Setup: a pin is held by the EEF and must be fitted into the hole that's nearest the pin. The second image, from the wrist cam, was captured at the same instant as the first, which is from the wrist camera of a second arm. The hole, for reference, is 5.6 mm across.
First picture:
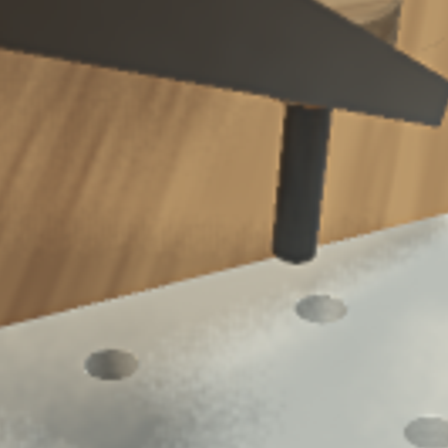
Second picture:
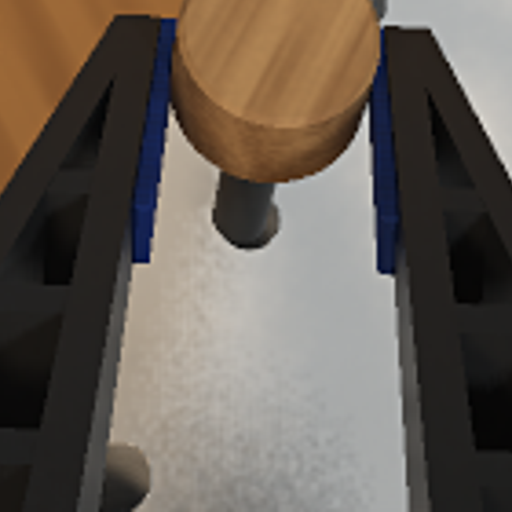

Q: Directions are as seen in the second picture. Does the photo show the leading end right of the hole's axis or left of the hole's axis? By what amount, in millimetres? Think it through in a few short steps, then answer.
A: Leading end at (239, 216), hole at (248, 218)
Gap along the axis ≈ 8.9 mm
Pushed straight in, it lands at (238, 262)
Its miss has a component of 8.8 px left
Scale that way ≈ 11.05 px/mm
Offset = 8.8 / 11.05 = 0.8 mm
=> left, 0.8 mm
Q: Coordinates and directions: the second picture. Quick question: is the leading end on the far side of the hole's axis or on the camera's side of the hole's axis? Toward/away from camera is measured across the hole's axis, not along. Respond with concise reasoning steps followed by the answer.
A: The second picture: leading end at (239, 216), hole at (248, 218)
The first picture: leading end at (293, 250), hole at (321, 308)
Let g be the gap along the axis, d the offset away from the second picture's camera, and s the offset to the right in the second picture
s ≈ -0.8 mm
In the second picture it looks 0.2 mm out along the axis: 0.43 g + 0.9 d = 0.2
In the first picture it looks 5.9 mm out along the axis: 0.83 g + 0.44 d - 0.33 s = 5.9
Solving: g = 8.9 mm, d = -4.0 mm
=> camera's side
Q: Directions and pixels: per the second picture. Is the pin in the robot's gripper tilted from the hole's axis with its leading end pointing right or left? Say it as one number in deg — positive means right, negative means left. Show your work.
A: Leading end at (239, 216)
30 mm back along its center line: (278, 36)
If it were straight, that would be at (243, 33)
The difference has a component of 35.6 px right
At about 13.06 px/mm, that's 35.6 / 13.06 = 2.7 mm
Its top leans asin(2.7 / 30) = 5° that way, so its leading end points left
=> -5
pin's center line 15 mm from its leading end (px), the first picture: (306, 126)
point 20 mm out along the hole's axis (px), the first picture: (326, 143)
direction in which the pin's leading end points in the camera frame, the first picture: [-0.09, 0.70, 0.71]
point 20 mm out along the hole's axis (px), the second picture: (251, 108)
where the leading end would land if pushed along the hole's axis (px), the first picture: (292, 321)
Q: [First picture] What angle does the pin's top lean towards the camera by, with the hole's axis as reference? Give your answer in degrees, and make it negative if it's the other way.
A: 3
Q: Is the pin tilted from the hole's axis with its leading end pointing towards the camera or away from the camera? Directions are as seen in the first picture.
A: away
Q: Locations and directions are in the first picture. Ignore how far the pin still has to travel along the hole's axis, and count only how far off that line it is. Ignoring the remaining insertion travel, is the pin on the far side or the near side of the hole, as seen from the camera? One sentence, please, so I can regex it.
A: It is on the near side.
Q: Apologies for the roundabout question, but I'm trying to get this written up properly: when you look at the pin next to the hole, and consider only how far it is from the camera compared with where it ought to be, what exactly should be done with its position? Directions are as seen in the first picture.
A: Move it farther from the camera
